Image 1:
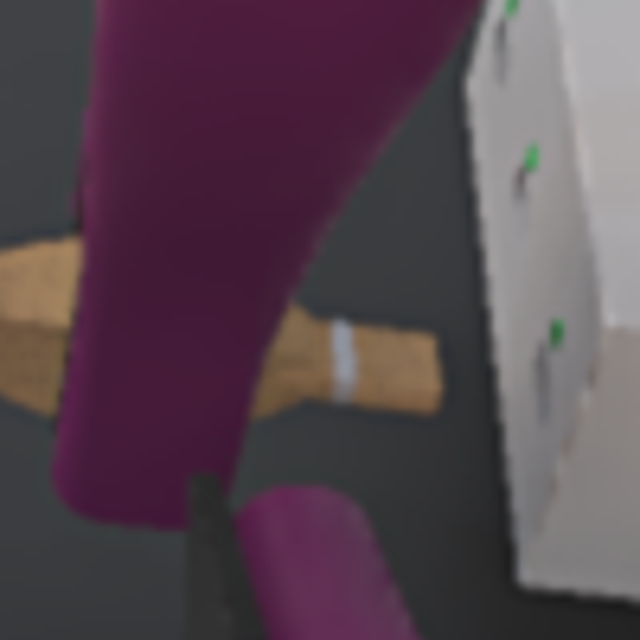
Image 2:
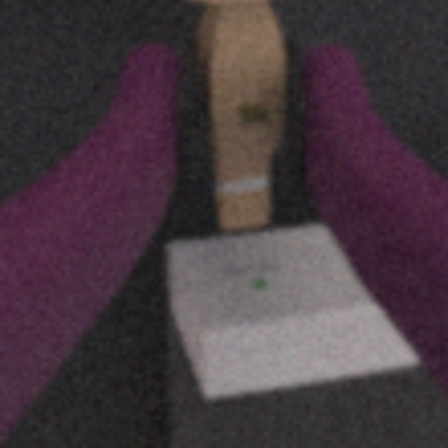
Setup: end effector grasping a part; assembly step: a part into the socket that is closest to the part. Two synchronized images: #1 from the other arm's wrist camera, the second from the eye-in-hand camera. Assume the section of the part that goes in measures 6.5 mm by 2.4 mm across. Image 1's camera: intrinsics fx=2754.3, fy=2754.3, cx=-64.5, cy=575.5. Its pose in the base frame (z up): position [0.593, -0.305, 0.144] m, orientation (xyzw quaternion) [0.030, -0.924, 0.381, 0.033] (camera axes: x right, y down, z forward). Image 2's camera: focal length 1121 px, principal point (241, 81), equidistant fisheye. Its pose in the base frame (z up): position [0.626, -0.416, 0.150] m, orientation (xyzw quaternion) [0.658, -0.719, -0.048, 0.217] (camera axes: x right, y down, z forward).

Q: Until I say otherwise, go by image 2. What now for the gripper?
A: Tilt the part's back end 3° further from the camera, pivoting on its tip. Move the part 1.0 mm to the right and 1.1 mm further from the camera. Then slide it straight in.
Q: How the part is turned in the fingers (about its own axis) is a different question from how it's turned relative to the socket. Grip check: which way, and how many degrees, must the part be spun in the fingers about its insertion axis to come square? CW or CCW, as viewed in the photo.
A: CW 15°
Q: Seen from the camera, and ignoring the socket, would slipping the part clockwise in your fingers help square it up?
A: Yes
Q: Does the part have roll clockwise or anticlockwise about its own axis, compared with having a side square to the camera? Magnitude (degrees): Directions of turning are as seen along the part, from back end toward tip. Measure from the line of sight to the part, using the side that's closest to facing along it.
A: Hard to tell from this view: somewhere between 13° clockwise and 25° anticlockwise. I'd look again from closer, or from another side.
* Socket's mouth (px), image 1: (542, 384)
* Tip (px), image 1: (432, 374)
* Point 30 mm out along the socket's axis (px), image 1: (103, 334)
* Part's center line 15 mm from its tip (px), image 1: (213, 347)
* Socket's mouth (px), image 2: (251, 269)
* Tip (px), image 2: (244, 222)
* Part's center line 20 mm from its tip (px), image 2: (241, 84)
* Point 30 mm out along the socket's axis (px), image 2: (253, 61)
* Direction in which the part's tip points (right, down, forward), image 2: [0.02, 0.91, 0.42]
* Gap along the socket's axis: 7.8 mm
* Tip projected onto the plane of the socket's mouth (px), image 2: (244, 273)
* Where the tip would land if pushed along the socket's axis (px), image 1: (547, 387)
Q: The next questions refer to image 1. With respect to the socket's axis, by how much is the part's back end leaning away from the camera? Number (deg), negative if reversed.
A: -3
